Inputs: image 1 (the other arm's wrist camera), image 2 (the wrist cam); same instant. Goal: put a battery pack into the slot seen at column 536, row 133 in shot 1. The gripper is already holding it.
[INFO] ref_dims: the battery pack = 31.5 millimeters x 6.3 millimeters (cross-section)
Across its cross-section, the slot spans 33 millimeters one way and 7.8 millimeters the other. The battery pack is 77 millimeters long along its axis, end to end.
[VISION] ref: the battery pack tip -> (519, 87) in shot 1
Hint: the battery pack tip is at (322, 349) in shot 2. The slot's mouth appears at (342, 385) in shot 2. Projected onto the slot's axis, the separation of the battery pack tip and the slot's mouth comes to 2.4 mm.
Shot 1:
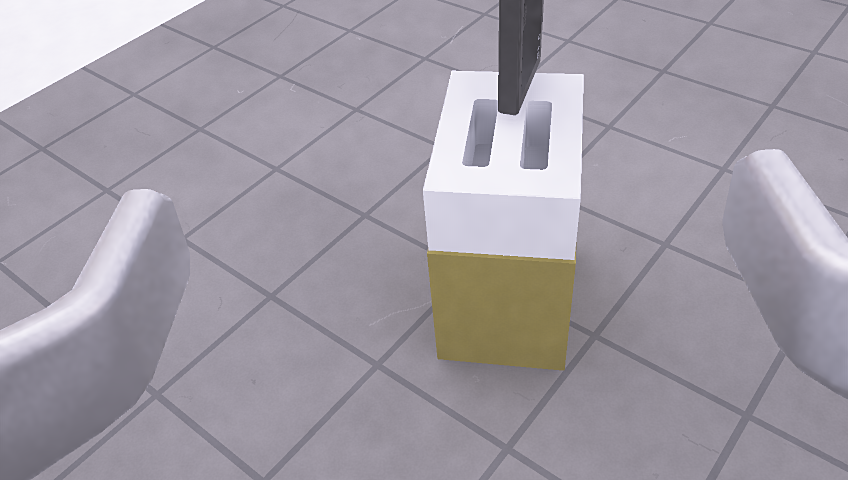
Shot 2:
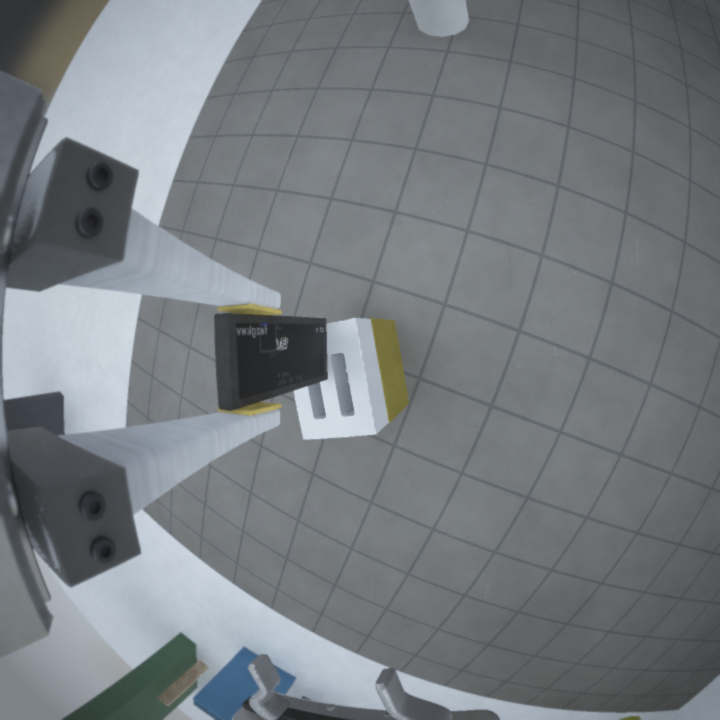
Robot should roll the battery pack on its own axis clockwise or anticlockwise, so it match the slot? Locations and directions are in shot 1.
anticlockwise
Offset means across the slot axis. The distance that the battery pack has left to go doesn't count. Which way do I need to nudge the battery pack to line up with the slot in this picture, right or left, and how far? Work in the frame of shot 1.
Right, 5.5 mm
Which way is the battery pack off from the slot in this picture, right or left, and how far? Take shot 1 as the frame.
Left, 5.5 mm
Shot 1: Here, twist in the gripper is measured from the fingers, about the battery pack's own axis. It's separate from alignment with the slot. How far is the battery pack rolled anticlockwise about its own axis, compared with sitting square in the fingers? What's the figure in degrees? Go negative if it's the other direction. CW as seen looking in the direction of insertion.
0
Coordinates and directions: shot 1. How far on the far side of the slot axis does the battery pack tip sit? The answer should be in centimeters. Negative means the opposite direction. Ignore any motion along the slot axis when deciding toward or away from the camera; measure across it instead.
2.02
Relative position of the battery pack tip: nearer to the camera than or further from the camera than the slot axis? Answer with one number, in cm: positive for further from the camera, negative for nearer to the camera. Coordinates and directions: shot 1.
2.02
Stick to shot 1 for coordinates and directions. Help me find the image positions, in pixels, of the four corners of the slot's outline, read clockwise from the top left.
(527, 100), (552, 101), (547, 170), (519, 168)
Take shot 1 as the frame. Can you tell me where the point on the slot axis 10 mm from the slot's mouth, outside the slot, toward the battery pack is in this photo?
(537, 105)
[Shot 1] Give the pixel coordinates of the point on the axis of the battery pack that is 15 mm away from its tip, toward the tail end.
(521, 45)
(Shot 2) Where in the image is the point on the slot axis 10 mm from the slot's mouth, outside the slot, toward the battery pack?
(334, 388)
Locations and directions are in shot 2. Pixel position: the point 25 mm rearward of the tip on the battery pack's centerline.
(298, 352)
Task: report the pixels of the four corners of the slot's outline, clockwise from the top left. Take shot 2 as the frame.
(329, 354), (343, 352), (355, 415), (341, 417)
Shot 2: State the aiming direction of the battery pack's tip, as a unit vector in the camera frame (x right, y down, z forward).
[0.33, -0.06, 0.94]
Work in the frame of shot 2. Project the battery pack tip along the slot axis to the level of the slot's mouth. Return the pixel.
(324, 348)
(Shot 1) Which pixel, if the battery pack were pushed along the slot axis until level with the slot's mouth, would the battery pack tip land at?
(519, 93)
